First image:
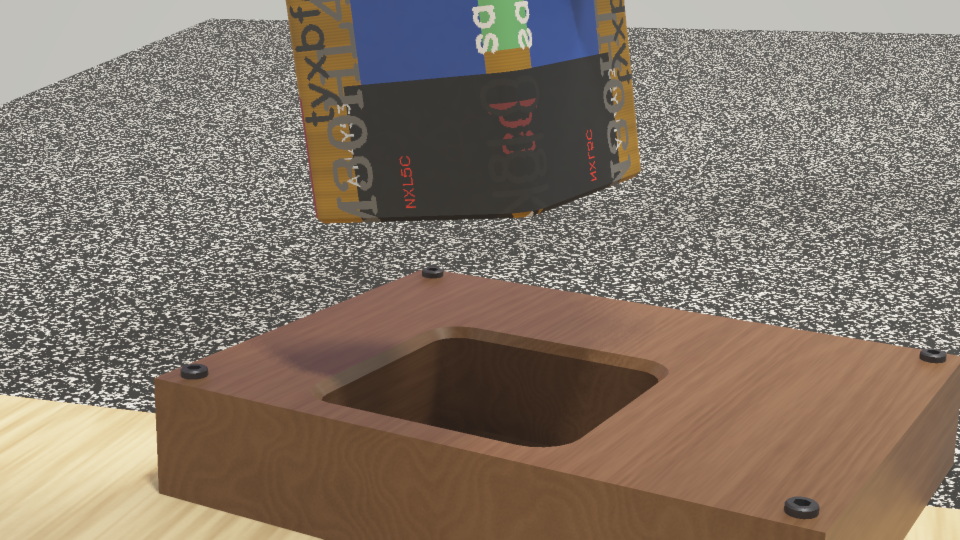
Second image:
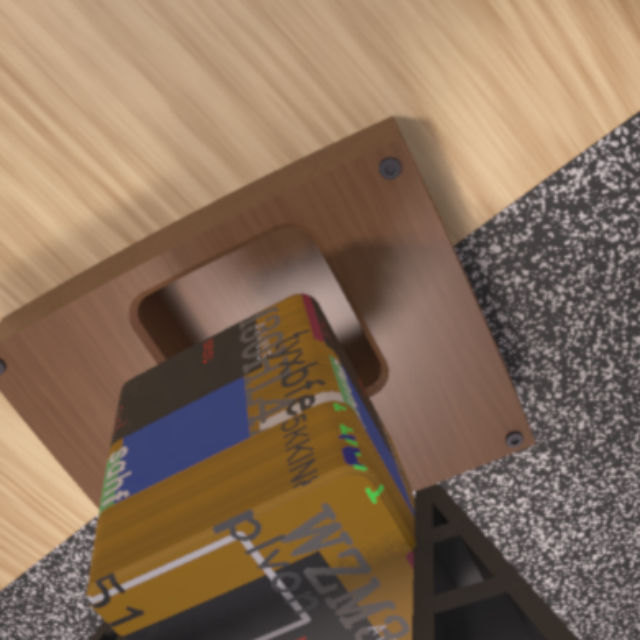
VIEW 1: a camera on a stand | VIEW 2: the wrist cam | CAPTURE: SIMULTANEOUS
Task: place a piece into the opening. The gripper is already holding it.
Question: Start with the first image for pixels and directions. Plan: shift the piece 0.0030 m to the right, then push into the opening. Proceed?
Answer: Not yet. Swing the piece's tail end 8 deg to the right and 4 deg toward the viewer, pivoting on its leading end. Then make that move, and slide it straight in.
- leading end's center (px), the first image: [482, 198]
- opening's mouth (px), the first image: [494, 379]
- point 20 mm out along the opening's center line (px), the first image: [496, 282]
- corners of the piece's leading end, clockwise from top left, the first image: [314, 223], [445, 183], [642, 174], [529, 217]
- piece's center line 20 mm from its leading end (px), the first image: [470, 94]
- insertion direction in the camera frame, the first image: [-0.02, 0.97, 0.26]
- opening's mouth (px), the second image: [259, 345]
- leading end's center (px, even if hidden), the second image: [260, 420]
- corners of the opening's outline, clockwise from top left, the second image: [126, 308], [302, 221], [389, 382], [226, 449]
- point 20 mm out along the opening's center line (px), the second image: [254, 387]
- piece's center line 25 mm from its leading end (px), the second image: [269, 486]
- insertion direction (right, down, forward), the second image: [-0.04, -0.53, 0.84]
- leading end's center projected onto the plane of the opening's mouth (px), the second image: [270, 340]
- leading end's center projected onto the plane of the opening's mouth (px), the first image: [479, 377]
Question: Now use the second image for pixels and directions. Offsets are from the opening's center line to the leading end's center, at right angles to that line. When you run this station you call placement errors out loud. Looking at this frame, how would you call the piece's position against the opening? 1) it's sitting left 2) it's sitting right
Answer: 2
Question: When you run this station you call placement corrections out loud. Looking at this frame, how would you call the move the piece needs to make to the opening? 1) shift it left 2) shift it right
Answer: 1
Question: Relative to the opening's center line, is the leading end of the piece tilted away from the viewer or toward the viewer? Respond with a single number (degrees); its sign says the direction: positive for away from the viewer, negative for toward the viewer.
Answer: 5
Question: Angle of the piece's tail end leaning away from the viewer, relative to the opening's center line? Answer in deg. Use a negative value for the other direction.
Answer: -5
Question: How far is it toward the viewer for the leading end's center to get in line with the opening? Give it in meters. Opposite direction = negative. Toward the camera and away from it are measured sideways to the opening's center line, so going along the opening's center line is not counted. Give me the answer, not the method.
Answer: -0.0021
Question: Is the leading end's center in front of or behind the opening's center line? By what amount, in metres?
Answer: 0.0021 m in front
